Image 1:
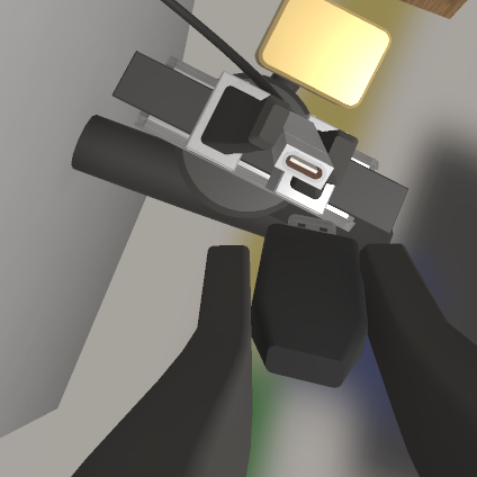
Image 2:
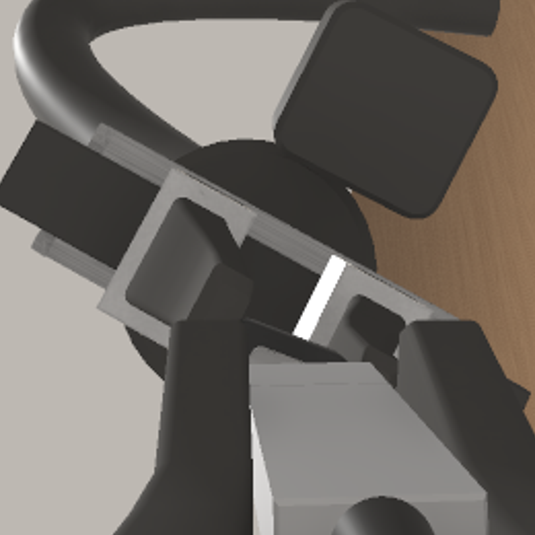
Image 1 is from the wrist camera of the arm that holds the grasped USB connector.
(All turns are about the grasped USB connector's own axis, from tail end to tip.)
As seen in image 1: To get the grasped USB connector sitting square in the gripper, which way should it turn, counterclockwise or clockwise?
Counterclockwise
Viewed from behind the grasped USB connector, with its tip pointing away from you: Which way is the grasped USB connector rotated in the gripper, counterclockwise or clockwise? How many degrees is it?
Clockwise, 8°
